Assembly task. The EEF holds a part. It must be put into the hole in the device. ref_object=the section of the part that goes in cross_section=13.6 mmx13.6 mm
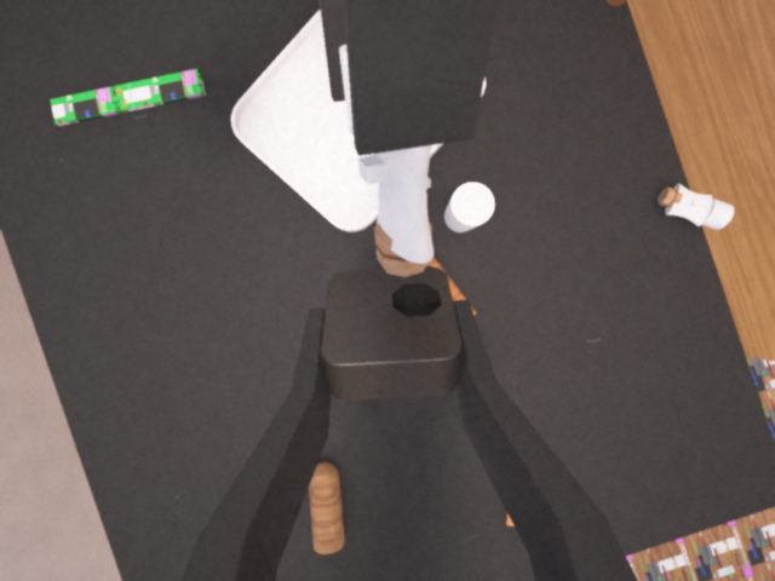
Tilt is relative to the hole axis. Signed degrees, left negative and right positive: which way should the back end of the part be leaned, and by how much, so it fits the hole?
+2°
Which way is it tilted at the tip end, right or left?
right
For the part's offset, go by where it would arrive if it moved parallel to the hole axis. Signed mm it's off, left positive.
3.2 mm
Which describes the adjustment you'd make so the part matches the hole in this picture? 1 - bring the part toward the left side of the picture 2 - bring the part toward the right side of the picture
2
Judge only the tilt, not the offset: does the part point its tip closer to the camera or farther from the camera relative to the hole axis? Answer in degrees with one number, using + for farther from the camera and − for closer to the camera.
-4
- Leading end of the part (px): (404, 262)
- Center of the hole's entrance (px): (416, 299)
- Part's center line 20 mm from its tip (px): (401, 194)
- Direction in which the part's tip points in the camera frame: [0.07, 0.79, 0.61]
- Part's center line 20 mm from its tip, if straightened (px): (403, 197)
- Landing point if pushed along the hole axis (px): (405, 299)
